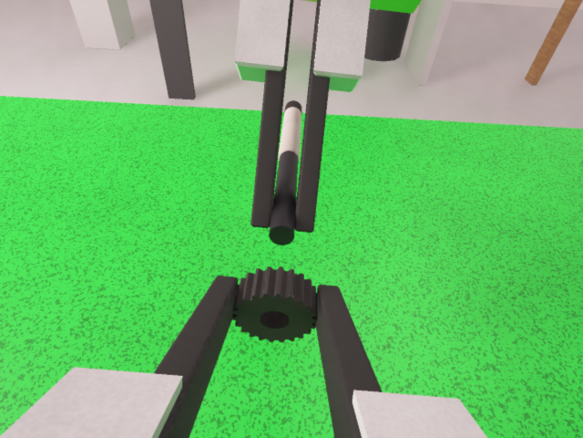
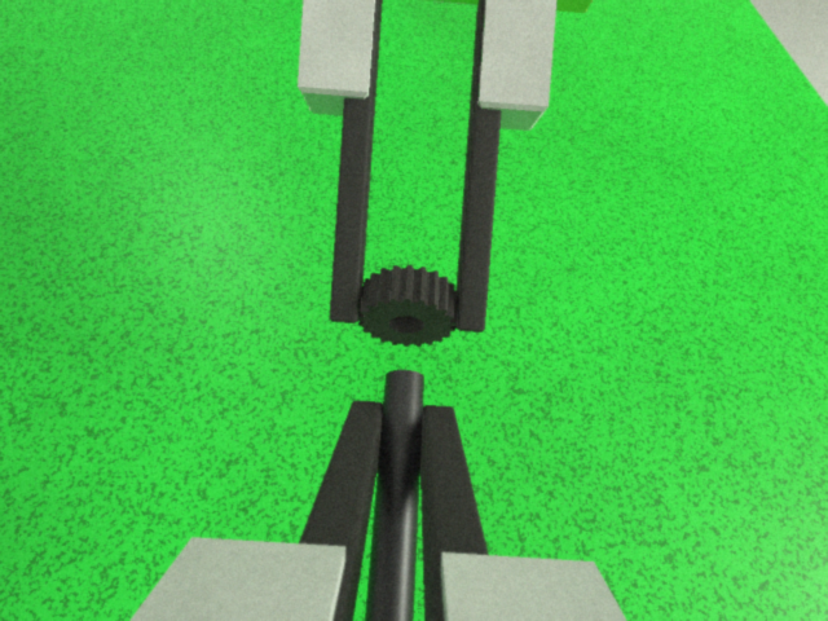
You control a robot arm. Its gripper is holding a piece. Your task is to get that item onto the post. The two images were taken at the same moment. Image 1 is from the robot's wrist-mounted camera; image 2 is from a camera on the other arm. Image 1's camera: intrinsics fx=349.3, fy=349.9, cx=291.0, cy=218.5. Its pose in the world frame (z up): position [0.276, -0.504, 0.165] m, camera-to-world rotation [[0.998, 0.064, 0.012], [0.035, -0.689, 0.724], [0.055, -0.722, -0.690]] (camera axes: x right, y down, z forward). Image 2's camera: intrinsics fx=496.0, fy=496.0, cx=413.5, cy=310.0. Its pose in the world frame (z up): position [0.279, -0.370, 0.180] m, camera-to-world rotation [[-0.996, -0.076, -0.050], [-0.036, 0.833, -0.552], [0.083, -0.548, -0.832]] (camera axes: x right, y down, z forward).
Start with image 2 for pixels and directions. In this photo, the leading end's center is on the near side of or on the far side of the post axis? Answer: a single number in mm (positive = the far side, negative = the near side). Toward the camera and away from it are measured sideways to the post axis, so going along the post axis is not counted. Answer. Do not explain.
+9
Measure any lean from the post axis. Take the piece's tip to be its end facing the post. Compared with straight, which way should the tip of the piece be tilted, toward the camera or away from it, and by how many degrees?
Away from the camera, 2°
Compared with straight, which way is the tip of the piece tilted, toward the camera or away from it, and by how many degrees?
Toward the camera, 2°
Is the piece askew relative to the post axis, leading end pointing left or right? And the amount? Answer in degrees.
0°
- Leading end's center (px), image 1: [277, 293]
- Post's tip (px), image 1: [281, 235]
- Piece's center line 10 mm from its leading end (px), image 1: [274, 319]
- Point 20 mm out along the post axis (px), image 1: [277, 279]
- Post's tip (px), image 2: [405, 376]
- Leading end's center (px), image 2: [406, 324]
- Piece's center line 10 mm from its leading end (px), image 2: [409, 293]
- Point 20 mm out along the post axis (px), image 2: [409, 301]
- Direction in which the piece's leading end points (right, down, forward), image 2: [-0.05, 0.86, -0.51]
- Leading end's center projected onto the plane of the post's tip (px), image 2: [402, 389]
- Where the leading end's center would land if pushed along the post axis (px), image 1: [280, 254]
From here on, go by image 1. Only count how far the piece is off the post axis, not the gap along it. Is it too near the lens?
No
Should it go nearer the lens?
Yes
